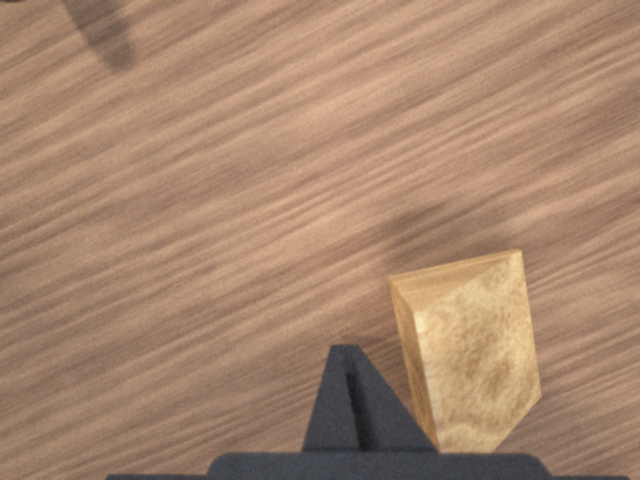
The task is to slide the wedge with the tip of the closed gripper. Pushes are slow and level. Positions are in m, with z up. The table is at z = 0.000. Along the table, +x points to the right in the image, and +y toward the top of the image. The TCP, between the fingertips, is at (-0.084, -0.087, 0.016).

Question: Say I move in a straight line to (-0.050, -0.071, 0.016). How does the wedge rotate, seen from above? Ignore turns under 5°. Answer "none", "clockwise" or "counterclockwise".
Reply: clockwise
